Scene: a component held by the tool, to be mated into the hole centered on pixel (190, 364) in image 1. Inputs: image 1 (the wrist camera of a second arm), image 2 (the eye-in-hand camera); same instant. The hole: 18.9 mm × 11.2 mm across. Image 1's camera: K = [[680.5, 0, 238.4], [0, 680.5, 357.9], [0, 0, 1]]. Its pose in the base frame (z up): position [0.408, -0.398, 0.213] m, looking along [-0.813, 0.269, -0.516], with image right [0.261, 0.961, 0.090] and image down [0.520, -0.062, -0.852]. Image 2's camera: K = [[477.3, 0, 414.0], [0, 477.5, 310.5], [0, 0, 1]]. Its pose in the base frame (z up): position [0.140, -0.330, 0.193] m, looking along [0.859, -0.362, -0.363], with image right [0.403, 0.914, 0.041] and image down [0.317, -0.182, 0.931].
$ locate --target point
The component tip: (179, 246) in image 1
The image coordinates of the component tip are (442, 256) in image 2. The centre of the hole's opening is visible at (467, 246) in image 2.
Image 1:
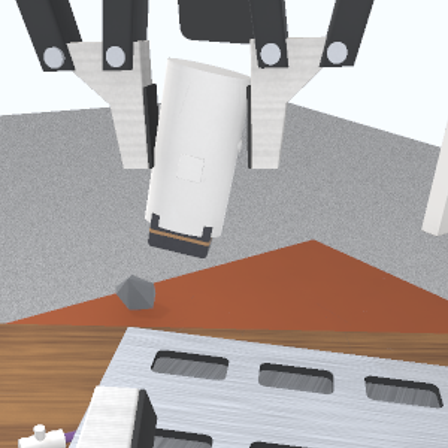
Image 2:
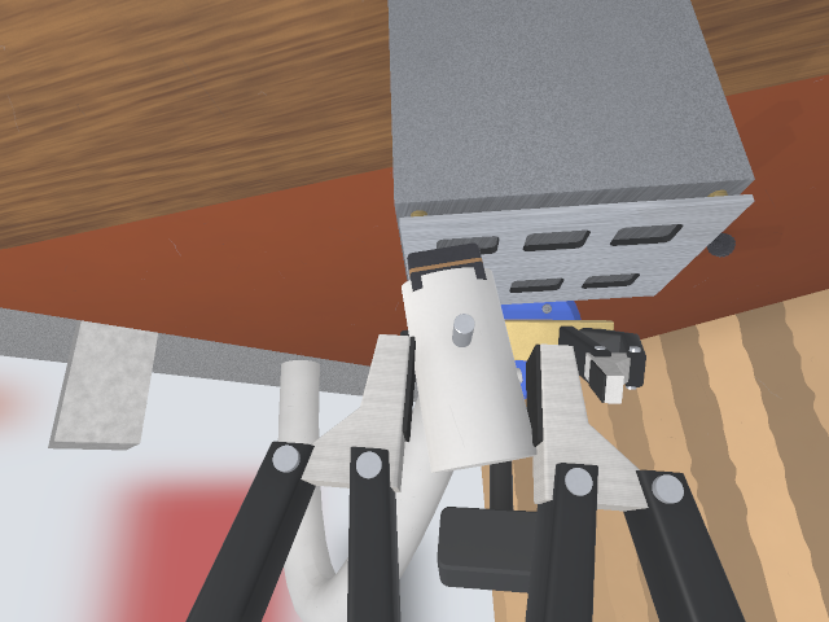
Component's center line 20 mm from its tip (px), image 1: (191, 176)
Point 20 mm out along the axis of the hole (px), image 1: (194, 293)
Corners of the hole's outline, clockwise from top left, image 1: (157, 349), (229, 358), (225, 381), (149, 371)
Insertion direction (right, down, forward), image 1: [-0.09, 0.85, 0.52]
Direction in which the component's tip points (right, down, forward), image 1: [-0.21, 0.83, 0.51]
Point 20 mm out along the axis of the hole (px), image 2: (473, 307)
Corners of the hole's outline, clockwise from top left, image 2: (436, 239), (500, 235), (496, 253), (436, 257)
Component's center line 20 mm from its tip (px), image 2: (458, 336)
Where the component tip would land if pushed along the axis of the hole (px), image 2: (437, 189)
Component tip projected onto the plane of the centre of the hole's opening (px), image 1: (176, 307)
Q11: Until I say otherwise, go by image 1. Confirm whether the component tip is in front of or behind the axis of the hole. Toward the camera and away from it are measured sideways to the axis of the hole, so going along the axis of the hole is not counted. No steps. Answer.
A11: Behind
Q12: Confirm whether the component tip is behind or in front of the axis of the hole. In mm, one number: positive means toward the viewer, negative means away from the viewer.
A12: -31.3
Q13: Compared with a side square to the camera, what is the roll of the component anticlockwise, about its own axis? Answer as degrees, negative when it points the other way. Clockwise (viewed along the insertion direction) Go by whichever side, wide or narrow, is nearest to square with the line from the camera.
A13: -7
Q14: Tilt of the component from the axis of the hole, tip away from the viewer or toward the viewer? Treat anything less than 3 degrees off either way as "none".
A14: none
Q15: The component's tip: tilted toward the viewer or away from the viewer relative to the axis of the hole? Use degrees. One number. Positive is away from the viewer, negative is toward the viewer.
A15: 1
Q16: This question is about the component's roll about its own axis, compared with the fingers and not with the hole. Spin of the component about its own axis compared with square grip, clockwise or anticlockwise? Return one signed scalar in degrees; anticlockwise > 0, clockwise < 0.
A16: 0
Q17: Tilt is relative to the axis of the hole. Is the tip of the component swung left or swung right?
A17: It's swung left.
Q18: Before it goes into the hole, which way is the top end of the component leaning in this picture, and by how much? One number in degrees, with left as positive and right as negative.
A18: -7°
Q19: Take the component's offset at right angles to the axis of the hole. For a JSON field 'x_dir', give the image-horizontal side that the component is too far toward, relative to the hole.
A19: left
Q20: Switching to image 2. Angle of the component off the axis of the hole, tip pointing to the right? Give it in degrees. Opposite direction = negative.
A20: -7
